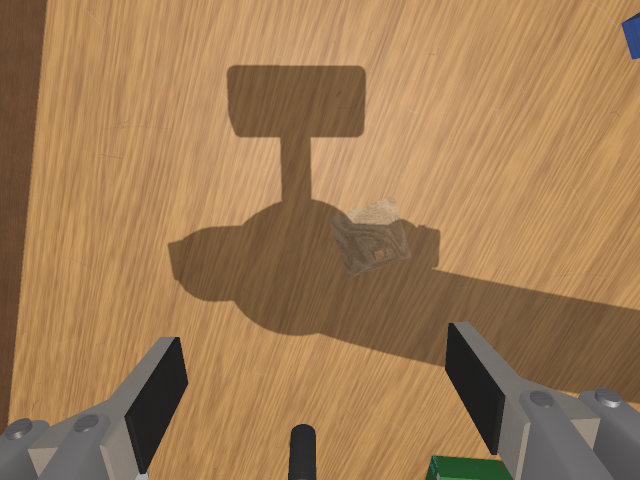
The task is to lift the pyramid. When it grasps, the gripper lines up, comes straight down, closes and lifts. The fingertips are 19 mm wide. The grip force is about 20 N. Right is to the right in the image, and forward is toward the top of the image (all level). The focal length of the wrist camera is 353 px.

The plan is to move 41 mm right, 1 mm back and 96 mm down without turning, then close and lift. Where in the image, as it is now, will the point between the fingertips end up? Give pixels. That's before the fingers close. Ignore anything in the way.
(383, 255)

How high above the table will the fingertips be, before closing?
32 mm

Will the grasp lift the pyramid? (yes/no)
no

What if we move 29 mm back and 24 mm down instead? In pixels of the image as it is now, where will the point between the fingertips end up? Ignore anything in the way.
(315, 375)

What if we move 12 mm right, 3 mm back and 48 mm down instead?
(340, 294)
